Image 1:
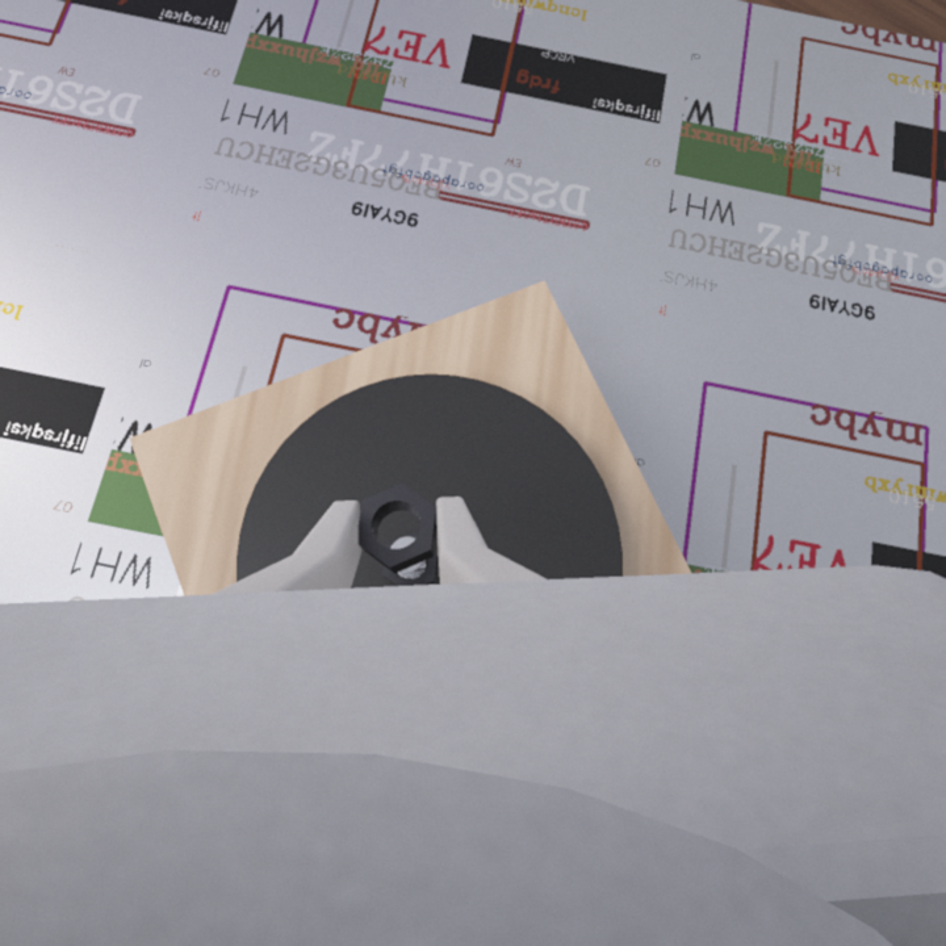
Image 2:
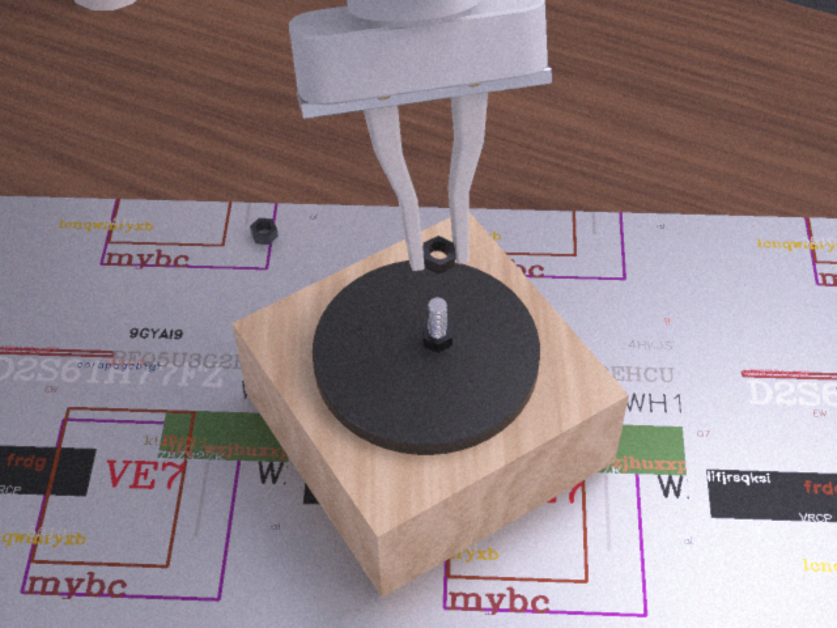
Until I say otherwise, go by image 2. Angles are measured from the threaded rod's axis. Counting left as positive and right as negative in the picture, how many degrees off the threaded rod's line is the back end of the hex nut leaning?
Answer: -5°
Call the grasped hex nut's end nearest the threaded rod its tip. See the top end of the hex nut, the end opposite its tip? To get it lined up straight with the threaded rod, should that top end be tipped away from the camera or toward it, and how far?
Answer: Away from the camera, 4 degrees.
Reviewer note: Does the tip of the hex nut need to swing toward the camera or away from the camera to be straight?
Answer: The tip needs to swing 4° toward the camera.
